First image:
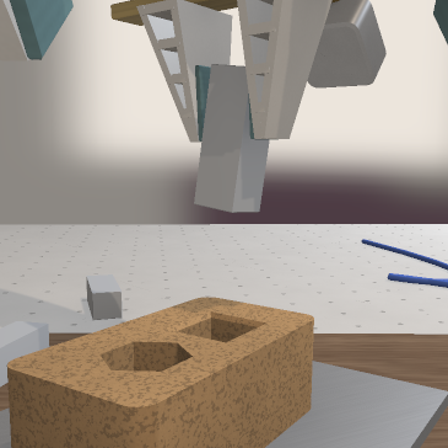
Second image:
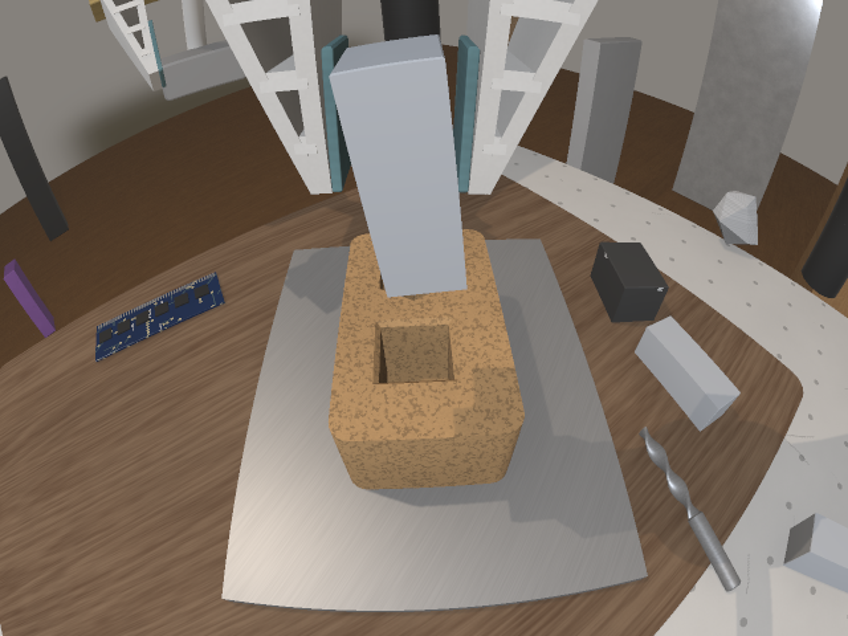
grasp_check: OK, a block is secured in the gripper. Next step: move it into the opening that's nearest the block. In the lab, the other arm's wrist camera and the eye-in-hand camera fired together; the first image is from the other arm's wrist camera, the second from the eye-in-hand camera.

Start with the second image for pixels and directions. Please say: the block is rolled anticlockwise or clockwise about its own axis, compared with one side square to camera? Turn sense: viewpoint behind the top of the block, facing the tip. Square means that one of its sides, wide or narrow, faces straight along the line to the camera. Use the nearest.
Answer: clockwise

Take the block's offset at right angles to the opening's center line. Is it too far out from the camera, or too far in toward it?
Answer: Too far in toward the camera, 11.6 mm.

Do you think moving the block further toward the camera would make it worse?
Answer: Yes

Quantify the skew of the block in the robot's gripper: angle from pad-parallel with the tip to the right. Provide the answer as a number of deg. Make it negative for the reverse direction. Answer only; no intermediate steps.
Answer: 9

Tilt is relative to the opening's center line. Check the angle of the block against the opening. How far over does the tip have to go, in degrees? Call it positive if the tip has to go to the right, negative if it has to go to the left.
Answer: -6°

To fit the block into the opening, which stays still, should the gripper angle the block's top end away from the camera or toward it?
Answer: Angle the top end 3 degrees away from the camera.

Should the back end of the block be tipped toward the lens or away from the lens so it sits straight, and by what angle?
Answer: Away from the lens, 3°

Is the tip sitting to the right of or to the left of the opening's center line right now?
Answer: right

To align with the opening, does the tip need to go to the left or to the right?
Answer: left
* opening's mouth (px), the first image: (217, 325)
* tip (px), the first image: (227, 208)
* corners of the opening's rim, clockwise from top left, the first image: (171, 328), (211, 313), (261, 323), (224, 340)
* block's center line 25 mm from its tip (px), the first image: (235, 145)
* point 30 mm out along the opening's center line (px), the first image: (218, 250)
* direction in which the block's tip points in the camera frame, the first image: [-0.15, 0.98, 0.16]
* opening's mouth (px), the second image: (415, 348)
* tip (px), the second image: (426, 267)
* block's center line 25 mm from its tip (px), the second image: (411, 182)
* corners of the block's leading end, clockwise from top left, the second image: (390, 247), (460, 239), (467, 290), (387, 298)
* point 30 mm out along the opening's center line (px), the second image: (411, 282)
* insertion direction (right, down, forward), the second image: [0.02, 0.69, 0.73]
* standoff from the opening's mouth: 45.1 mm
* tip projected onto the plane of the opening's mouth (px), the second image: (429, 375)
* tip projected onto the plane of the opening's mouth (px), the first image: (226, 317)
